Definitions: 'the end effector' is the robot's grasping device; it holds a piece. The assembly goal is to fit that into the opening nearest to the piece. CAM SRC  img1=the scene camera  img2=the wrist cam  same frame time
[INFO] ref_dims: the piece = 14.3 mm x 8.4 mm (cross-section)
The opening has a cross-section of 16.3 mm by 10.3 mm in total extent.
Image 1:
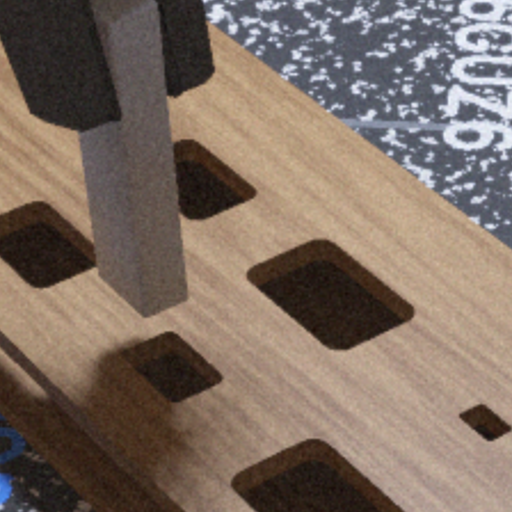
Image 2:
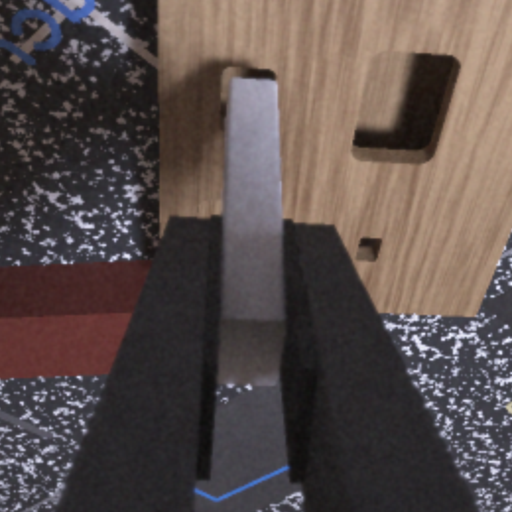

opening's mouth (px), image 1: (172, 366)
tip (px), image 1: (143, 286)
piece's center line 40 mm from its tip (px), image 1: (114, 54)
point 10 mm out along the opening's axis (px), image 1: (166, 315)
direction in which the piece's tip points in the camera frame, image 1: [0.00, 0.65, 0.76]
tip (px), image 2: (250, 111)
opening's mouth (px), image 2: (247, 102)
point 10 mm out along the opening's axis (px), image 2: (246, 135)
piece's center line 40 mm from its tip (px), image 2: (249, 294)
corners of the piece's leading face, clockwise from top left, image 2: (228, 77), (277, 80), (269, 143), (224, 140)
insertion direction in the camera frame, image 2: [-0.01, -0.63, 0.78]
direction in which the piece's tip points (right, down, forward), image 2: [-0.01, -0.63, 0.78]
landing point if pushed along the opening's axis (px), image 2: (250, 74)
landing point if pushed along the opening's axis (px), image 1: (150, 344)

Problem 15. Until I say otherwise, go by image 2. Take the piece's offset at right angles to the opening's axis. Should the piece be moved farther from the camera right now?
Yes

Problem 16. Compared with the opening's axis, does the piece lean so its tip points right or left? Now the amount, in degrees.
0°

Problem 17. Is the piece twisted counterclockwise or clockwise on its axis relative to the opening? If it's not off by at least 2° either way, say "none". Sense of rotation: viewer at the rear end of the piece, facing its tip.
none
